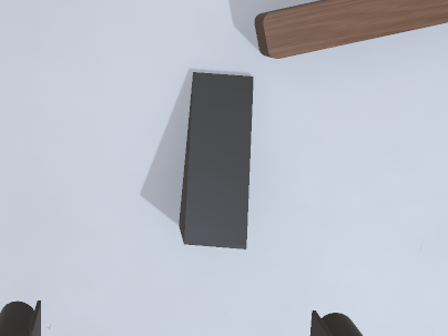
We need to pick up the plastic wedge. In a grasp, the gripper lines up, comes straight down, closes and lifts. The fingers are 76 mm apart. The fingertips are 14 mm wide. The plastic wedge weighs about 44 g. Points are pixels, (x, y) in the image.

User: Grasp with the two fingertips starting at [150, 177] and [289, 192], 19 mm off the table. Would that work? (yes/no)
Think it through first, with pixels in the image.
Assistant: Way in: clear.
The fingers overlap it by 3 mm from their tips.
Width at the pads: 32 mm
Once gripped, the pads press on it head-on.
Weight: about 44 g
Center of mass: [215, 177], 3 mm horizontally from the middle of where it's gripped
The pads can hold that.
Answer: yes
